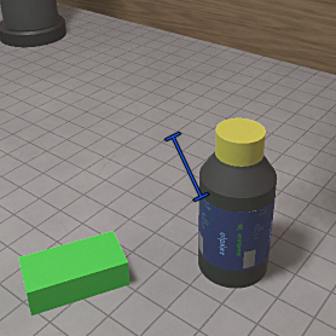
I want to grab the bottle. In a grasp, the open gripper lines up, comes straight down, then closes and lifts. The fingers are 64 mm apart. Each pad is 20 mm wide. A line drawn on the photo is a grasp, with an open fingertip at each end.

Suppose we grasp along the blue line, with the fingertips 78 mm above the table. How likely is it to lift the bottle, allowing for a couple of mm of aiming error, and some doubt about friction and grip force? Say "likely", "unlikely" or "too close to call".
unlikely
